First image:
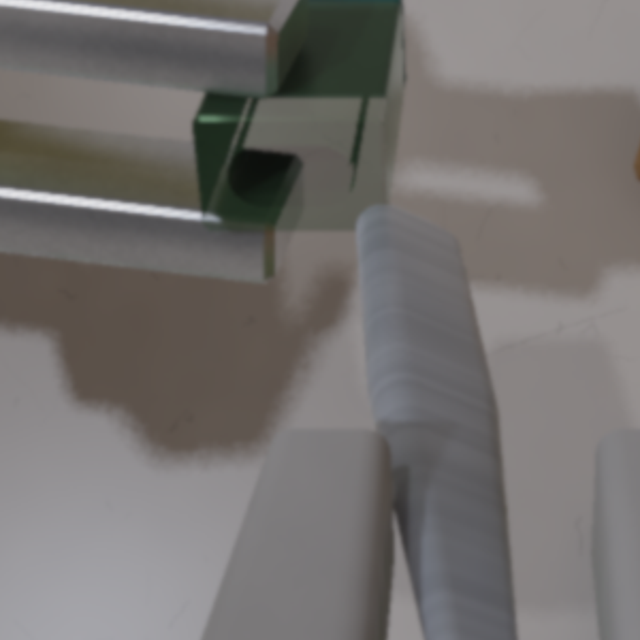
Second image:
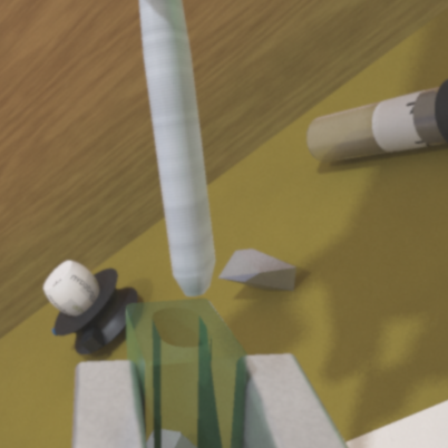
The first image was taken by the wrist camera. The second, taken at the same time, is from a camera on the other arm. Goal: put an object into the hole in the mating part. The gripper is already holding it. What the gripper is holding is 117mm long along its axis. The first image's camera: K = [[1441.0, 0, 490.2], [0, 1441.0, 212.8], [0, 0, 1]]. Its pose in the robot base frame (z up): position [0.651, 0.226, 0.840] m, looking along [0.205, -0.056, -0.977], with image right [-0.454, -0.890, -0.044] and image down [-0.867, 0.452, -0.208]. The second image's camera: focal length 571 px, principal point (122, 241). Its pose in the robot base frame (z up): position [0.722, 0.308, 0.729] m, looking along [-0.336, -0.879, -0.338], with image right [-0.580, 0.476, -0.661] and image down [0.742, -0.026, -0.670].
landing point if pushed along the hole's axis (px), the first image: (406, 224)
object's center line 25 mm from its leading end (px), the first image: (422, 327)
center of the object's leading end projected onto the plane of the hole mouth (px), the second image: (197, 292)
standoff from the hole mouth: 0.5 mm
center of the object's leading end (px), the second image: (197, 289)
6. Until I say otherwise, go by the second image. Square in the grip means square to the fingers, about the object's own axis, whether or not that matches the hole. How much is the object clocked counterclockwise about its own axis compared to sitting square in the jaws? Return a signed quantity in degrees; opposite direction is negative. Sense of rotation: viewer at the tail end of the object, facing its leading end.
-28
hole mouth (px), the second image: (180, 325)
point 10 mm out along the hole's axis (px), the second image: (181, 264)
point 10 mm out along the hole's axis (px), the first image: (279, 220)
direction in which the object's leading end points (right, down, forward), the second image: [0.15, 0.97, 0.19]
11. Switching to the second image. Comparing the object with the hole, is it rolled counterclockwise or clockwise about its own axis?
clockwise
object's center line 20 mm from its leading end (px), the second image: (183, 176)
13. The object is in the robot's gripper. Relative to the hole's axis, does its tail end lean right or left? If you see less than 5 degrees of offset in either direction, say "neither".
left
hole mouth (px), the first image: (290, 176)
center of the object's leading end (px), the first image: (406, 226)
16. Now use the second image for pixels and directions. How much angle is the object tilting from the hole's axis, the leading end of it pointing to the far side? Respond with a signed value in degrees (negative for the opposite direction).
-5
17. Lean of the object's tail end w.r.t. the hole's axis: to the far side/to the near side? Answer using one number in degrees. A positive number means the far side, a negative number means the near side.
5
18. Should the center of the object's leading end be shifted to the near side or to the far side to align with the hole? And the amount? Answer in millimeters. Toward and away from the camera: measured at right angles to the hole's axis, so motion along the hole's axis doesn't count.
13.8 mm to the near side
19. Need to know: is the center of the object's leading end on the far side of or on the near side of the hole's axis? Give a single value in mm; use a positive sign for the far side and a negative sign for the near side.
13.8
